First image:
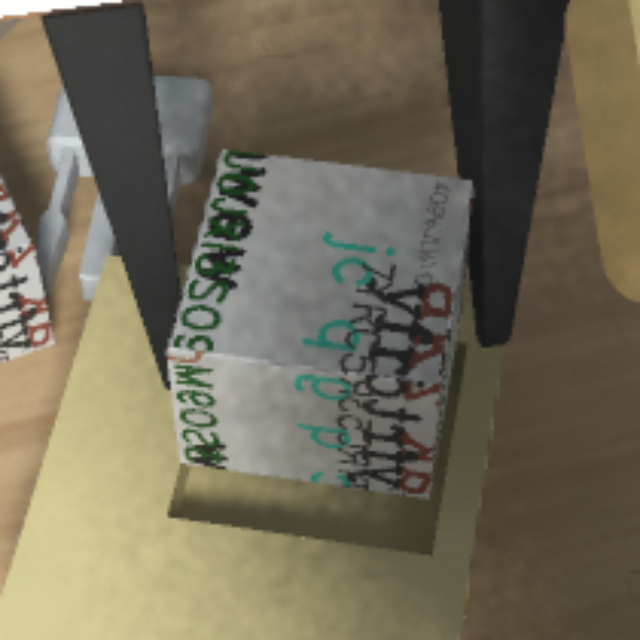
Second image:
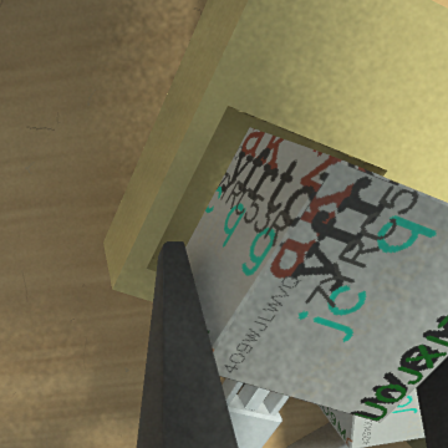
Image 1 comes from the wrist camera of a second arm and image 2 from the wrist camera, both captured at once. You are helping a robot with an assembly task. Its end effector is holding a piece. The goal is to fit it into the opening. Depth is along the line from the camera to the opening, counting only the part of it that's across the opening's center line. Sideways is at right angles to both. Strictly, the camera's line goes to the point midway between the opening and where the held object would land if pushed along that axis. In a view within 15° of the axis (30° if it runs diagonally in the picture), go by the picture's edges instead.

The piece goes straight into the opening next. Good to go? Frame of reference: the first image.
Yes. It's lined up and straight, so slide it straight in.

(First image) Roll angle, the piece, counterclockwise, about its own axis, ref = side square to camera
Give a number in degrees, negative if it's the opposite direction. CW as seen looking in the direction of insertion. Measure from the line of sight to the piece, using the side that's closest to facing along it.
-10

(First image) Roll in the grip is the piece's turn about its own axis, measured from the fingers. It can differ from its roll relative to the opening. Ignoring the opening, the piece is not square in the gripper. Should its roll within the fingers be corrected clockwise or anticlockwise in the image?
Anticlockwise

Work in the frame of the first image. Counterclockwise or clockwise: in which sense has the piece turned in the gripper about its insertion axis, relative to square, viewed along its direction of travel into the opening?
Clockwise
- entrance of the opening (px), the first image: (321, 427)
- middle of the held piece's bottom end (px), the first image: (325, 381)
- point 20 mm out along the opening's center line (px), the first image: (321, 336)
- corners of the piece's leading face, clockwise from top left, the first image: (229, 272), (462, 303), (429, 500), (180, 464)
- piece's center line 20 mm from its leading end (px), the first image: (325, 284)
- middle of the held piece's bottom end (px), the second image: (278, 242)
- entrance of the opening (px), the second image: (259, 222)
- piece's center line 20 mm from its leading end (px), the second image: (343, 297)
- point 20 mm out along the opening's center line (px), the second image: (310, 265)
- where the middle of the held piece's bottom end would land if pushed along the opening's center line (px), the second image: (256, 223)
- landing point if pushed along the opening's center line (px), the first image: (325, 425)
